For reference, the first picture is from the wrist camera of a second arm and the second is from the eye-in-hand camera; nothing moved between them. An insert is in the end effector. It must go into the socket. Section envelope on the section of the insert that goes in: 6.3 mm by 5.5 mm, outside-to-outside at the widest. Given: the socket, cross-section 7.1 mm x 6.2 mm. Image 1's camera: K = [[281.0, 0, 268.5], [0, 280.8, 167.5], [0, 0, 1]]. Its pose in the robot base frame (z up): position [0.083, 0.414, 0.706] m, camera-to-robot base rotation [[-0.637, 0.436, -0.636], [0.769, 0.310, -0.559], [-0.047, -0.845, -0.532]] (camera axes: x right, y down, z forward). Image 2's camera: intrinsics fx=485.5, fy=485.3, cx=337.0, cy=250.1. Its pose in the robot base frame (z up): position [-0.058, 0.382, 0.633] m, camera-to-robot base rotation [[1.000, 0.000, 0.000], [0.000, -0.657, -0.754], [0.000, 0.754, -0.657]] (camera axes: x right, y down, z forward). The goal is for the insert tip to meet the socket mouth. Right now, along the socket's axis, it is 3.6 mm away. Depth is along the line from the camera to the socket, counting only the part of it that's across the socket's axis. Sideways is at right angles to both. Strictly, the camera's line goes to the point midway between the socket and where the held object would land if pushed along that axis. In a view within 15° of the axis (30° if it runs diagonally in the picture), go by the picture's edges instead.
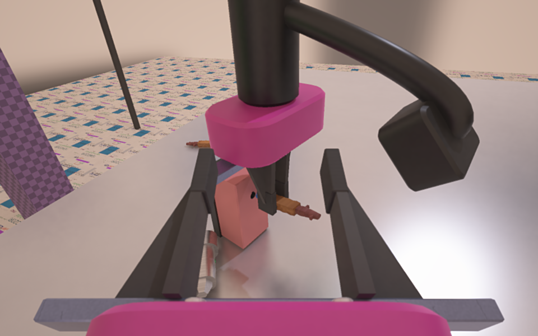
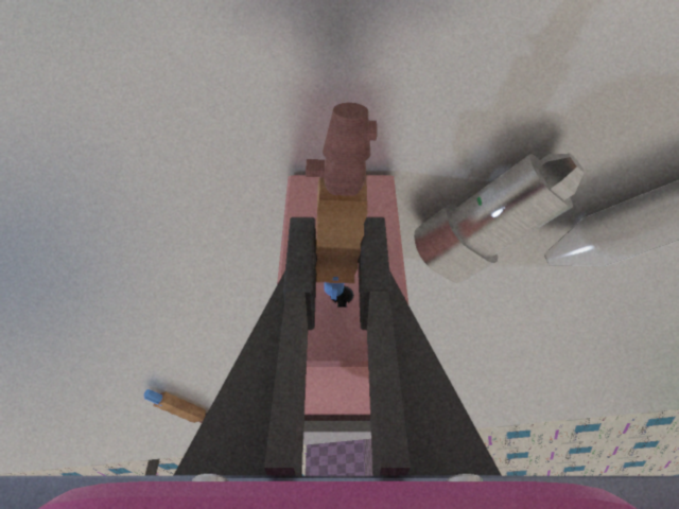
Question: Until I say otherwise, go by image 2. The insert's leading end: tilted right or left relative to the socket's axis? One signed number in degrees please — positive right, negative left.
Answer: -3
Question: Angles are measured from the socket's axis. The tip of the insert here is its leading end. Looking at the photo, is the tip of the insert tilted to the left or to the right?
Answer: To the left.
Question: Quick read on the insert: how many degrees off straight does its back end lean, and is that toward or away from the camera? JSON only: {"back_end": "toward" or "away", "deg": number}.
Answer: {"back_end": "toward", "deg": 10}
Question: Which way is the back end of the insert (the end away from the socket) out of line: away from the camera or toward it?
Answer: Toward it
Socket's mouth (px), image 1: [252, 195]
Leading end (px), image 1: [257, 195]
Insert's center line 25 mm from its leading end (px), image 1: [278, 202]
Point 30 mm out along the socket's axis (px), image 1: [279, 208]
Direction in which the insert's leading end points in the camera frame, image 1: [-0.72, -0.18, 0.68]
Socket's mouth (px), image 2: [342, 295]
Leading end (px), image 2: [333, 287]
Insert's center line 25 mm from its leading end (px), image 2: [338, 240]
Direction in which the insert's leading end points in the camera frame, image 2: [-0.05, 0.51, 0.86]
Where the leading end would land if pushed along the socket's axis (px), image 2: [333, 295]
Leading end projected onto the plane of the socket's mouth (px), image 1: [254, 193]
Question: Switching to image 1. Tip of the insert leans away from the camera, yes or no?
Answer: Yes
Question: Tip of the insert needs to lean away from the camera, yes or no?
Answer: No
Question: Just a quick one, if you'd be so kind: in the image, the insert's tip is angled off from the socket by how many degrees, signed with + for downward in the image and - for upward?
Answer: +5°
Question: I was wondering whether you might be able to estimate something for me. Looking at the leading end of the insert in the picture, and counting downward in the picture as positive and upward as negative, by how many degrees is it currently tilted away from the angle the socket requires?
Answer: +5°
